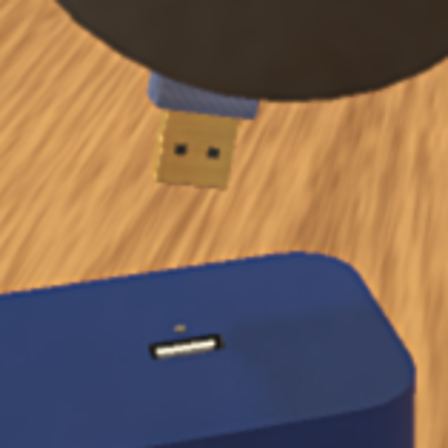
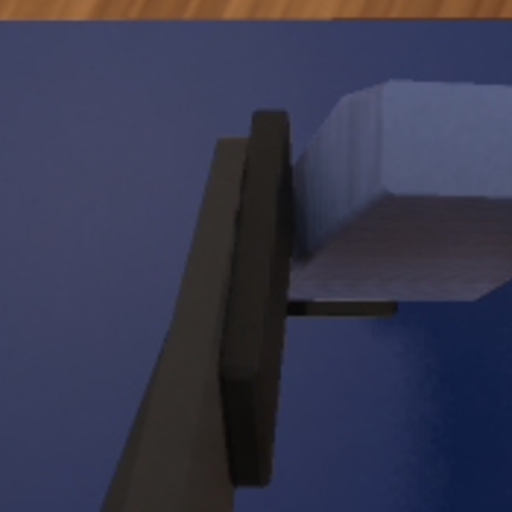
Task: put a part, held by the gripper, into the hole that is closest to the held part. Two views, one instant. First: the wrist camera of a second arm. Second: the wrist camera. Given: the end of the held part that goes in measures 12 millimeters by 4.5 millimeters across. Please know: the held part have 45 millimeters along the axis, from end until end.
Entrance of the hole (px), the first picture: (186, 346)
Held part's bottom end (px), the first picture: (188, 182)
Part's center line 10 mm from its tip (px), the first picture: (198, 121)
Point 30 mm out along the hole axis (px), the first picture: (174, 184)
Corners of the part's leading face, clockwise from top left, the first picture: (149, 174), (221, 182), (227, 190), (154, 182)
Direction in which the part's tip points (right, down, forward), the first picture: [-0.20, 0.95, 0.23]
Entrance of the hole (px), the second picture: (335, 288)
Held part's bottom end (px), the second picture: (344, 273)
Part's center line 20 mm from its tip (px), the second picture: (398, 224)
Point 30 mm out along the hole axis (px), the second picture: (314, 284)
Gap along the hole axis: 29.7 mm
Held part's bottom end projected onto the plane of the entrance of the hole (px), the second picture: (359, 279)
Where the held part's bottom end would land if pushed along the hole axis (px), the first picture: (199, 341)
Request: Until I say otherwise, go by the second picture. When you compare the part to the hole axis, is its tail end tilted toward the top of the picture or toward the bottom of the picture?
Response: Up
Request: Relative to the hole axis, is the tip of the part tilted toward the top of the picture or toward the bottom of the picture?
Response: Down
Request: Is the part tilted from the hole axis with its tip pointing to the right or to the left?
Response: Left
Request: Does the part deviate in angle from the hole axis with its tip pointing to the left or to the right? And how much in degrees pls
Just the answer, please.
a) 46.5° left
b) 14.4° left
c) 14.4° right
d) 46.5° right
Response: b
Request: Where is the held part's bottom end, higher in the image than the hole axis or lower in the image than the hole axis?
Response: Higher
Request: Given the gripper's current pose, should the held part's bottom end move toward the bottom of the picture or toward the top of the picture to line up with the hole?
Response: Down
